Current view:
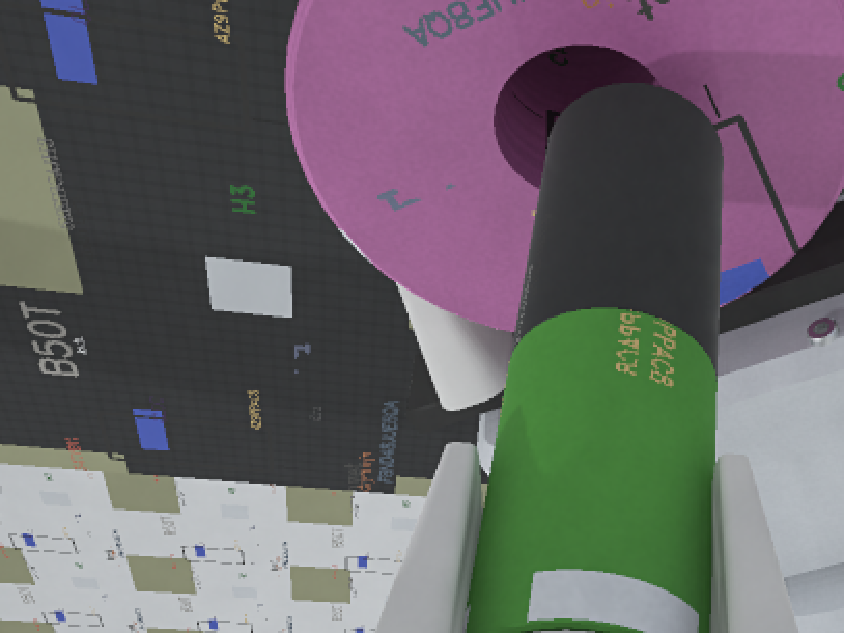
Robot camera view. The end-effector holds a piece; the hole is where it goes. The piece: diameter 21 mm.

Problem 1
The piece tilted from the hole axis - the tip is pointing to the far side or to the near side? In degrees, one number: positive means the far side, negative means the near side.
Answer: -1
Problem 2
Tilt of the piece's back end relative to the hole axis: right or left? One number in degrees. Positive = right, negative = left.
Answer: -5
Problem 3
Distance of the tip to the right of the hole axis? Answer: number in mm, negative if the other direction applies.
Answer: +6.2
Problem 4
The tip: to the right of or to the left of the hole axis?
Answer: Right
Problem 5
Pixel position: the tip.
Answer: (635, 158)
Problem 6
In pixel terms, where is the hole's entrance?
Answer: (583, 126)
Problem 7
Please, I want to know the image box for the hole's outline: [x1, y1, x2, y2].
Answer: [494, 44, 672, 198]
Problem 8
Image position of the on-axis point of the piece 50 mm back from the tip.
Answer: (601, 494)
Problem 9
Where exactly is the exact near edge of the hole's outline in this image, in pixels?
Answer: (579, 44)
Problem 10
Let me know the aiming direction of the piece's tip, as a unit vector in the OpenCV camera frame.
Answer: [0.07, -0.80, 0.60]
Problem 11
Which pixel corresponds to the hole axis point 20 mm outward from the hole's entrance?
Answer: (583, 233)
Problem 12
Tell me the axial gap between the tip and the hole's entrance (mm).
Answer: 6.3 mm
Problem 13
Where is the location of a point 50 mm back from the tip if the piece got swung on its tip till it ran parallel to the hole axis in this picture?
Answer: (652, 489)
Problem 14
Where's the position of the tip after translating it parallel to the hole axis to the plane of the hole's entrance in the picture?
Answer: (633, 127)
